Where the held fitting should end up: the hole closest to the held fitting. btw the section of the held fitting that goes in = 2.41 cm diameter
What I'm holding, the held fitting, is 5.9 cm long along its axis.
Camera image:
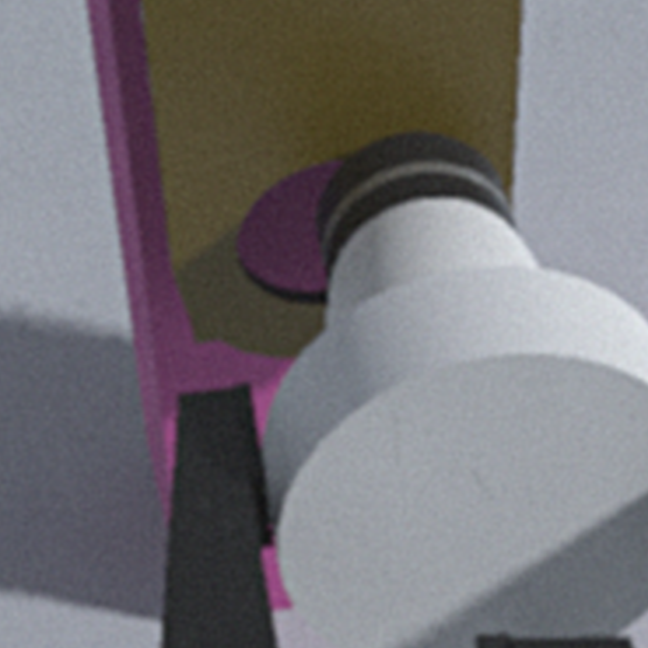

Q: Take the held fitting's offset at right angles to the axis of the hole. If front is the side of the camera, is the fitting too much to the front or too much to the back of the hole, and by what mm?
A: Too much to the front, 4 mm.
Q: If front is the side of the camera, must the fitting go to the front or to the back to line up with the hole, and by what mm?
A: To the back, 4 mm.
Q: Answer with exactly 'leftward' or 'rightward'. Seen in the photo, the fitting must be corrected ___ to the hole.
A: leftward
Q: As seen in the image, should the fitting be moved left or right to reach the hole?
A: Left
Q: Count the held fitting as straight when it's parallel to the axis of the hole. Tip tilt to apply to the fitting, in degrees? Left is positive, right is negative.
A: +2.4°
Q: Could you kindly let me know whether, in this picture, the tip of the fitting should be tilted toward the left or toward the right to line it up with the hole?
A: The tip should be tilted toward the left.
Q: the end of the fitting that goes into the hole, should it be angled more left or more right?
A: left
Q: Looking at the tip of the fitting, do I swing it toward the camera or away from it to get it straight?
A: Toward
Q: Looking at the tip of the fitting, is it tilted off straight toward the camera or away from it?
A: Away
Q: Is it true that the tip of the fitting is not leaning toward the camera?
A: Yes
